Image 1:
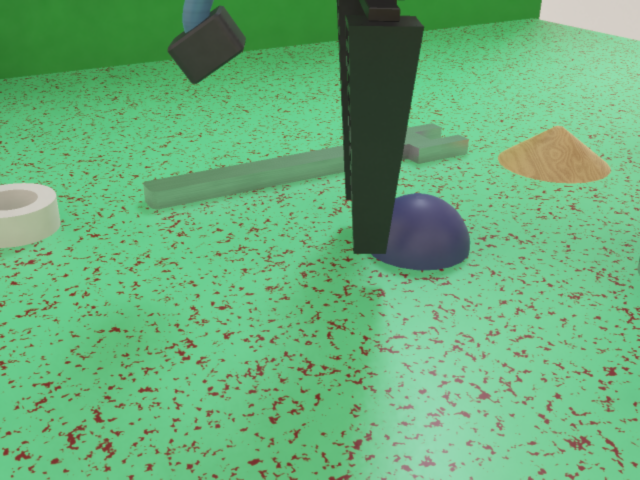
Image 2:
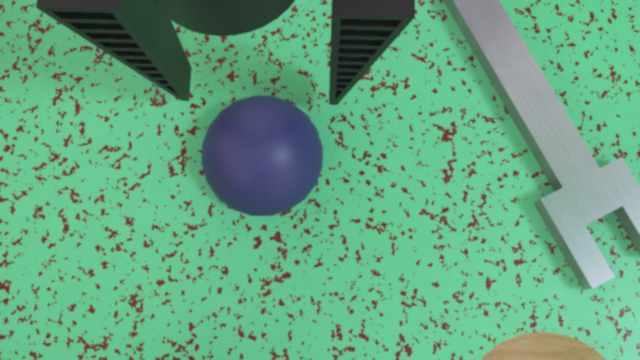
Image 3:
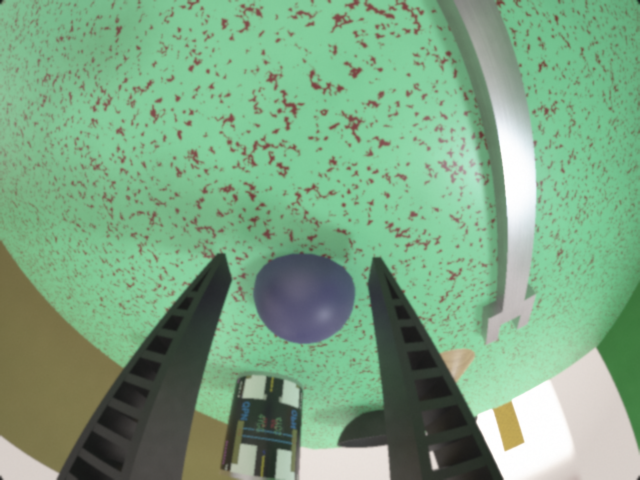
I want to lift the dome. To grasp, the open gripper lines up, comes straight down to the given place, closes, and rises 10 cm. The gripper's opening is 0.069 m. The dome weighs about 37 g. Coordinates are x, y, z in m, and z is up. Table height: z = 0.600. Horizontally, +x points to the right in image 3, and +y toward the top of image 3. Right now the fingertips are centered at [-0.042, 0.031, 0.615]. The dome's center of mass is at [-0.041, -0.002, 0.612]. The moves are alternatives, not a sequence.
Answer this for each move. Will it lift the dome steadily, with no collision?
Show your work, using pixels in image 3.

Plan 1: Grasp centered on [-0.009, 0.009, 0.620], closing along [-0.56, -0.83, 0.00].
Open fingertips: [326, 337] and [411, 265]
Their height above the table: 0.020 m
Way in: a finger hits the dome at [313, 342].
Answer: No.

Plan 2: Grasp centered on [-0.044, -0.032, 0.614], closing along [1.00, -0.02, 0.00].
Open fingertips: [249, 335] and [353, 339]
Their height above the table: 0.014 m
Way in: clear.
The fingers overlap it by 0.008 m from their tips.
They meet a corner or a slope.
That's too steep for friction to hold.
Answer: No.
